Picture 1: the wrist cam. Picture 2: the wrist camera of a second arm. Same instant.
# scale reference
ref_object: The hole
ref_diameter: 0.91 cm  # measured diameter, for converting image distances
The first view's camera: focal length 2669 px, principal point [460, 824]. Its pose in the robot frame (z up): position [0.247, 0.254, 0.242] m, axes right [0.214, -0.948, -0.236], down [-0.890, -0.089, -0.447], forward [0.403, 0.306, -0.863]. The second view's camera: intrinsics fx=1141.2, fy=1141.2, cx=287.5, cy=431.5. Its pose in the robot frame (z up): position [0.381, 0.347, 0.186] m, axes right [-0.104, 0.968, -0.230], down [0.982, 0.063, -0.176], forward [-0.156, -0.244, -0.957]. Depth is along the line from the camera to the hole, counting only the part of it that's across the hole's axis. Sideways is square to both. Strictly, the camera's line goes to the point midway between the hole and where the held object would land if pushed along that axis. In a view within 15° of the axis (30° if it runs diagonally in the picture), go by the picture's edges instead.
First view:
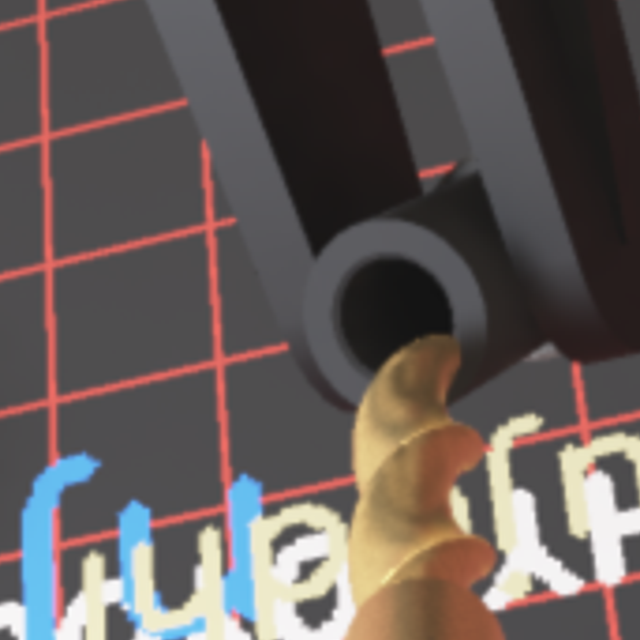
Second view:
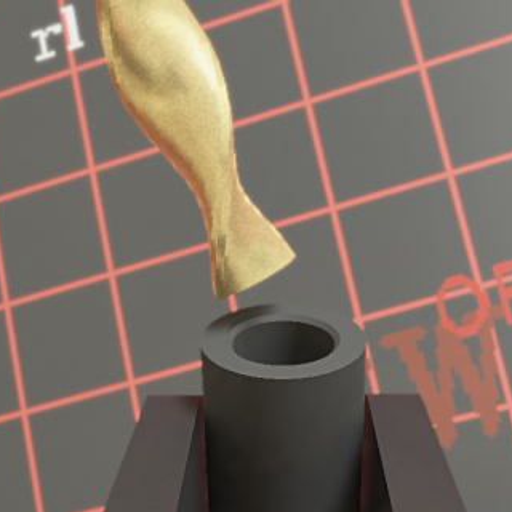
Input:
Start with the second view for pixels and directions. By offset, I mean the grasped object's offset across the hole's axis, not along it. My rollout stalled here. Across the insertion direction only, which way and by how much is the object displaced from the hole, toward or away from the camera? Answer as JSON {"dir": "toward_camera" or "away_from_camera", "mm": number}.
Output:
{"dir": "away_from_camera", "mm": 4.3}
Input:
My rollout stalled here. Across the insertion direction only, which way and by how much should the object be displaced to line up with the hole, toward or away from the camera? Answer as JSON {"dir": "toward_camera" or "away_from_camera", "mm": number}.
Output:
{"dir": "toward_camera", "mm": 4.3}
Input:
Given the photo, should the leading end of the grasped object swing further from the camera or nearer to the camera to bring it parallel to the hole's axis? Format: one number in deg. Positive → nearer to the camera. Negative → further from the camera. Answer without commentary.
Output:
-8
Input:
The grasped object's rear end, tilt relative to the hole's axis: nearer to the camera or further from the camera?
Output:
Further
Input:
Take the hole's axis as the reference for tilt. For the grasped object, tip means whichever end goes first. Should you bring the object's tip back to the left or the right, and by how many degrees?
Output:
The left, 22°
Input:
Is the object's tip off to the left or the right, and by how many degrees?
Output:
The right, 22°
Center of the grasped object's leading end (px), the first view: [417, 384]
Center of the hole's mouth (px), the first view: [393, 321]
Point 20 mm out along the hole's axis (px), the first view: [273, 386]
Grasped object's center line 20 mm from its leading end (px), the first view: [419, 468]
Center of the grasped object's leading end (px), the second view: [255, 276]
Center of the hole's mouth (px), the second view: [283, 338]
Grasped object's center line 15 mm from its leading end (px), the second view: [186, 118]
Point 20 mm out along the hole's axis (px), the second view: [282, 112]
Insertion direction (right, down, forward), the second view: [0.00, 0.85, 0.52]
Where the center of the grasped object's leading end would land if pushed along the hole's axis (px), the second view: [256, 317]
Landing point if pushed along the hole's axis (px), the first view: [439, 371]
